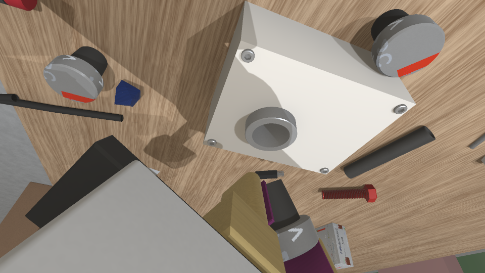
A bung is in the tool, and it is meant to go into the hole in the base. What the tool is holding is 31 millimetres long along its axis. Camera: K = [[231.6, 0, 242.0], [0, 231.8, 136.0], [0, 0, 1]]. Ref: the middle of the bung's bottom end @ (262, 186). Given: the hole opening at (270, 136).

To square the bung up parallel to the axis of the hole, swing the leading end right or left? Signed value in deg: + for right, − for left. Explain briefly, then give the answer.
Leading end at (262, 186)
30 mm back along its center line: (286, 249)
If it were straight, that would be at (263, 253)
The difference has a component of 24.6 px right
At about 2.34 px/mm, that's 24.6 / 2.34 = 10.5 mm
Its rear end leans asin(10.5 / 30) = 20° that way, so its leading end points left
Answer: 20

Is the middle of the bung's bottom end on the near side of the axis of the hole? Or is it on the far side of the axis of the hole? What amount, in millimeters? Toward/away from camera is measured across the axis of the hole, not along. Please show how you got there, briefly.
Leading end at (262, 186), hole at (270, 136)
Gap along the axis ≈ 36.0 mm
Pushed straight in, it lands at (262, 130)
Its miss has a component of 5.5 px to the near side
Scale that way ≈ 1.09 px/mm
Offset = 5.5 / 1.09 = 5.0 mm
Answer: near side, 5.0 mm

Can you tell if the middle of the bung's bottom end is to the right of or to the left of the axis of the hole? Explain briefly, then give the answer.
Leading end at (262, 186), hole at (270, 136)
Gap along the axis ≈ 36.0 mm
Pushed straight in, it lands at (262, 130)
Its miss has a component of 8.5 px left
Scale that way ≈ 1.69 px/mm
Offset = 8.5 / 1.69 = 5.0 mm
Answer: left

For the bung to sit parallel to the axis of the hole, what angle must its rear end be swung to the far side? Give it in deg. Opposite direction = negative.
-26

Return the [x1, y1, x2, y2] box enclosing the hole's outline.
[252, 123, 289, 147]

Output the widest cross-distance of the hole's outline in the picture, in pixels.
38 px

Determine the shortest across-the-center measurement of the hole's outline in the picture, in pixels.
24 px

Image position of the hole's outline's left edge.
(252, 136)

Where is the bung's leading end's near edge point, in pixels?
(265, 184)
